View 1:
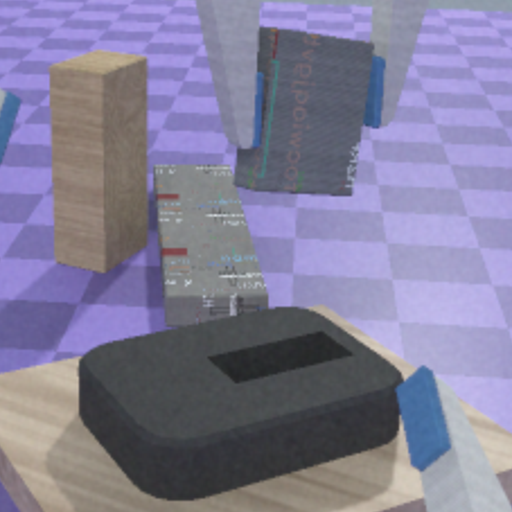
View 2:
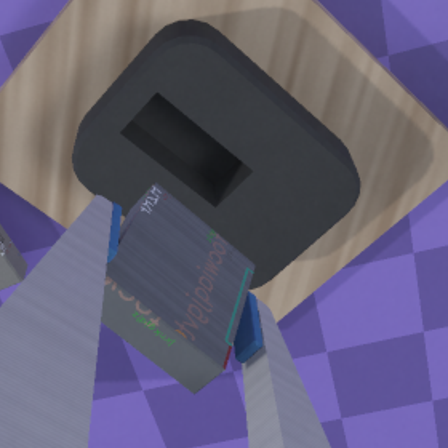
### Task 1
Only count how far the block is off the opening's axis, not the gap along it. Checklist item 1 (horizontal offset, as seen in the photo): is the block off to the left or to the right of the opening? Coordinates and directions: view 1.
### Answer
Right

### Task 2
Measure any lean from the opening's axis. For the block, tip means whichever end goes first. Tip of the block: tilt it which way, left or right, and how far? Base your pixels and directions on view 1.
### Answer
5° to the right

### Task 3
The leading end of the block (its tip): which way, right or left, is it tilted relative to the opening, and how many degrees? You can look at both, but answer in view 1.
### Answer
Left, 5°

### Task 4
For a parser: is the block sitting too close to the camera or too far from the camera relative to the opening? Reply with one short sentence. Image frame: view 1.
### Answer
It is too close to the camera.

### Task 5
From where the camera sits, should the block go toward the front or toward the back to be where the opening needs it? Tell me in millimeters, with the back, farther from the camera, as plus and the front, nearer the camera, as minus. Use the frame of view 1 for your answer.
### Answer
+0.8 mm

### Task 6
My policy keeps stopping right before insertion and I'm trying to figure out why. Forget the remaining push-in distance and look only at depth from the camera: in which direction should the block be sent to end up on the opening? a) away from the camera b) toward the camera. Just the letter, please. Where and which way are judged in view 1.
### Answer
a

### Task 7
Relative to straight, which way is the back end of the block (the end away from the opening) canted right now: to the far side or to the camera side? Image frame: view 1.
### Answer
Far side

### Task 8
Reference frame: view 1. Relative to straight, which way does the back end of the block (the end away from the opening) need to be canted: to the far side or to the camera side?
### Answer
Camera side
